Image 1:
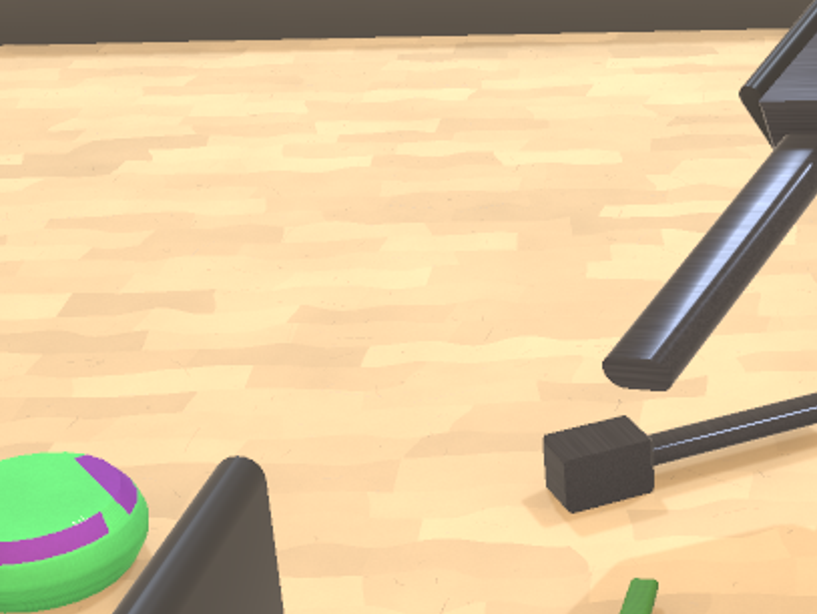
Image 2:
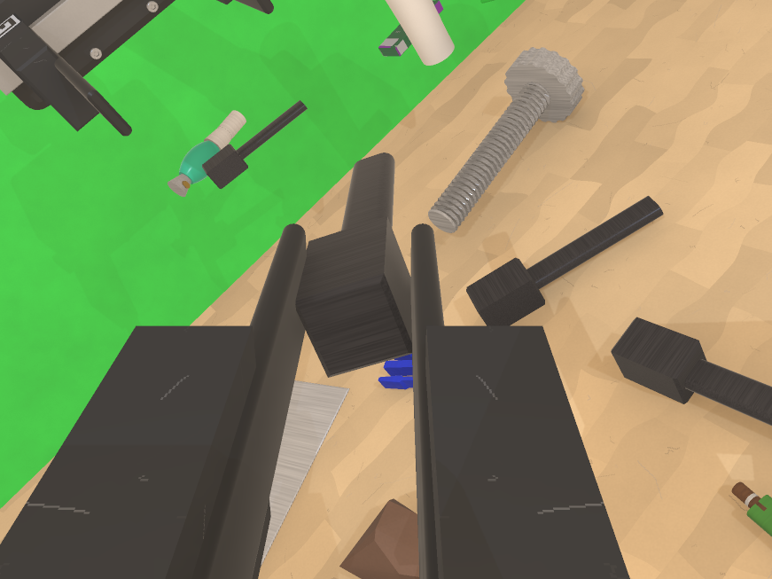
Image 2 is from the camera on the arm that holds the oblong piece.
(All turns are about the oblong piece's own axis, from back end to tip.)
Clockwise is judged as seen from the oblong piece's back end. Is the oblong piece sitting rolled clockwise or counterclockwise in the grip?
Counterclockwise
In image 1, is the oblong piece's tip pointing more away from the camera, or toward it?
Toward
